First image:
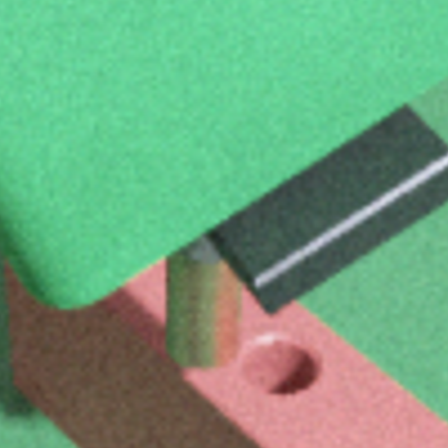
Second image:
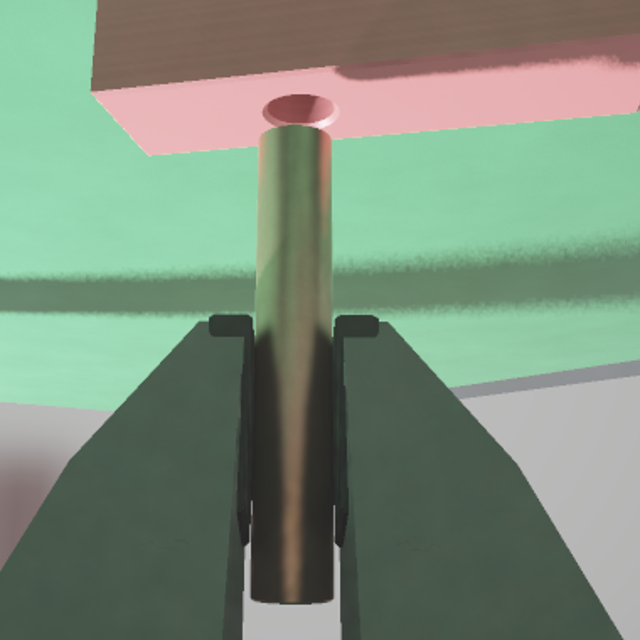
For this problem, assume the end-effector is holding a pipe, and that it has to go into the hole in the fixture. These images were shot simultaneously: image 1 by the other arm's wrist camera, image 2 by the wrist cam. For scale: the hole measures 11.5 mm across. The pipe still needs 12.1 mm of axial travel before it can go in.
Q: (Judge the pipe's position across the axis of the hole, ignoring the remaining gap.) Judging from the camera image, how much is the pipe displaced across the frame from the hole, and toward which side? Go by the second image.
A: 0.9 mm toward the left

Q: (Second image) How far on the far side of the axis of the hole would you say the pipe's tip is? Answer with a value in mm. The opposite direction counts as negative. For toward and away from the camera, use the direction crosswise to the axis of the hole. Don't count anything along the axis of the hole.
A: -14.4

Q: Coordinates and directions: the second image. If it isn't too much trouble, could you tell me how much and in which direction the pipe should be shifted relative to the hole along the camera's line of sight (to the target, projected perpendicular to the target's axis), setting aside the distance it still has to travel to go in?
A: 14.4 mm away from the camera

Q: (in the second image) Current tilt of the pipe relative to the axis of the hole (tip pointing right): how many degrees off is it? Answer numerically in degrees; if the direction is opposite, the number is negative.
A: 0
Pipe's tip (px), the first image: (202, 343)
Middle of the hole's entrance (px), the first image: (279, 364)
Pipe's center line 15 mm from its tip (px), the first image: (204, 270)
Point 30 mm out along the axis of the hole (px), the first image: (289, 220)
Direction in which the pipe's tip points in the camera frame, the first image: [0.01, 0.74, 0.68]
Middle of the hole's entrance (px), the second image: (300, 113)
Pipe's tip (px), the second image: (295, 141)
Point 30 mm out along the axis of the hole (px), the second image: (300, 281)
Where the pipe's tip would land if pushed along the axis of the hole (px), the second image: (295, 69)
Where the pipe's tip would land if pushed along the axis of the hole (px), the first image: (200, 399)

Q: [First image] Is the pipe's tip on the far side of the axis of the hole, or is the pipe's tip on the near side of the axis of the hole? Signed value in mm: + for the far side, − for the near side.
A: -8.2

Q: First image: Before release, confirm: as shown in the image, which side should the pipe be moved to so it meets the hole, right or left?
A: Right
